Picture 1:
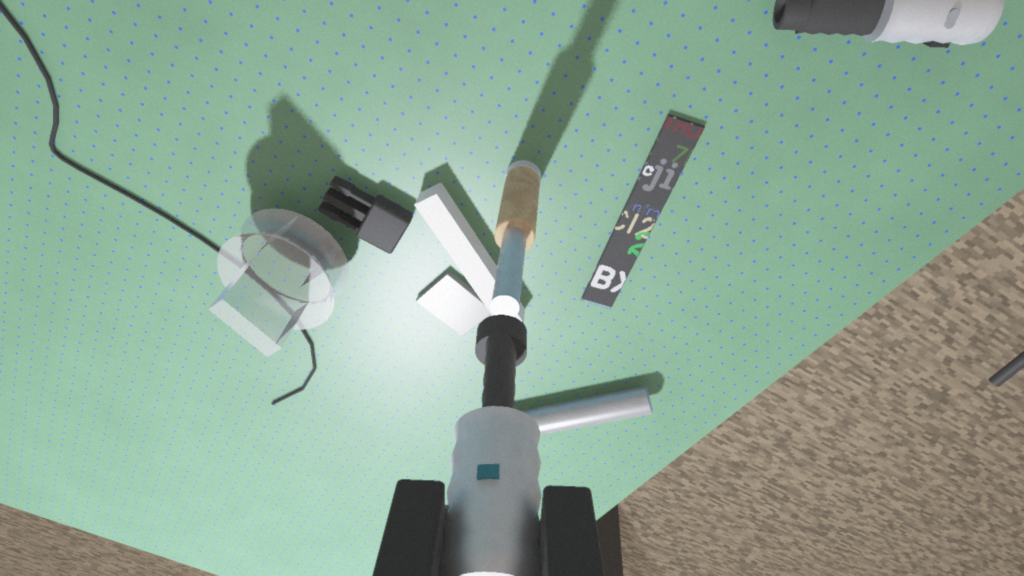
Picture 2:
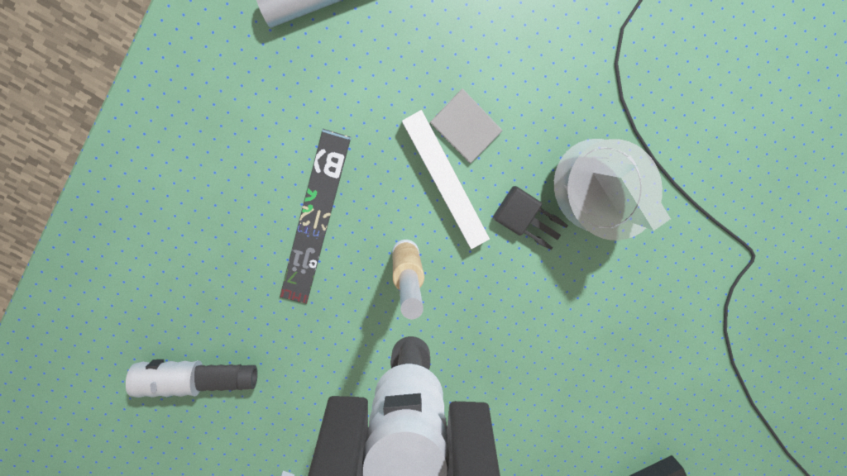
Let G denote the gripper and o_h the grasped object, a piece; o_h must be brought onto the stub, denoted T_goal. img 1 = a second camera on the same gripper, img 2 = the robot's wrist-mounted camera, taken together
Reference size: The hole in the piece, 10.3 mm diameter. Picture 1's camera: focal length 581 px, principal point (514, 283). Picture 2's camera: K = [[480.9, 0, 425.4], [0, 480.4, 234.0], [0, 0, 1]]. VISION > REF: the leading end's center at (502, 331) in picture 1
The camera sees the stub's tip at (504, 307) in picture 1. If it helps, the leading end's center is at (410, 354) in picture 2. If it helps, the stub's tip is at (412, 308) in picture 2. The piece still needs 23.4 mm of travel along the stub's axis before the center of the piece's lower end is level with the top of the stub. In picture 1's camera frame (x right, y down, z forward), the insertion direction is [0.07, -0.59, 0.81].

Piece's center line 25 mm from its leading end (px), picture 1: (498, 400)
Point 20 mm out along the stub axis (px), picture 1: (498, 347)
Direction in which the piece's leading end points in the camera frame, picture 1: [0.02, -0.65, 0.76]
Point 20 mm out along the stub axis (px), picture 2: (414, 327)
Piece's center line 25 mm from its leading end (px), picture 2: (409, 383)
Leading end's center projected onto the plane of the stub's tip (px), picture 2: (408, 330)
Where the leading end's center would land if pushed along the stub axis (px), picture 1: (508, 284)

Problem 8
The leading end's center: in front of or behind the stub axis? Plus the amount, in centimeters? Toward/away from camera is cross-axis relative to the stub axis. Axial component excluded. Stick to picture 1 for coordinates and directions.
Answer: 1.0 cm in front

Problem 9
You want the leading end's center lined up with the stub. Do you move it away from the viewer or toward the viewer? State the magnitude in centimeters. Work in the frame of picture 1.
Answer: 1.0 cm away

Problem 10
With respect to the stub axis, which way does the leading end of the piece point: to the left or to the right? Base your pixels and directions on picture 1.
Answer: Left

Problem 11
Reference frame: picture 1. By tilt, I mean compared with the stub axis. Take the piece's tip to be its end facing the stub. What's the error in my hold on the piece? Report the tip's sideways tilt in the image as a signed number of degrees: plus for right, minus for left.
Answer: -4°

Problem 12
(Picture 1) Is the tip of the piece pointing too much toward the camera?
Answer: Yes

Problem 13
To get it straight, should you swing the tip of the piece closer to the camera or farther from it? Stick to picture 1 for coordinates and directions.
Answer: farther

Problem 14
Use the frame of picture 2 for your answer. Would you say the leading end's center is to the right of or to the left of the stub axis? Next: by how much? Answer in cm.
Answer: 0.2 cm left

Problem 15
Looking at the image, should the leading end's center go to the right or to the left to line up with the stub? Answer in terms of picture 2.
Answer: Right

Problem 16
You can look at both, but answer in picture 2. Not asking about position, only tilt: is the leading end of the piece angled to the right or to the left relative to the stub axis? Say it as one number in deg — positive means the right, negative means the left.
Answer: +3

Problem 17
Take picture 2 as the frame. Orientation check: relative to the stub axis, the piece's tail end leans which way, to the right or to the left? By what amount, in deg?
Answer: 3 deg left
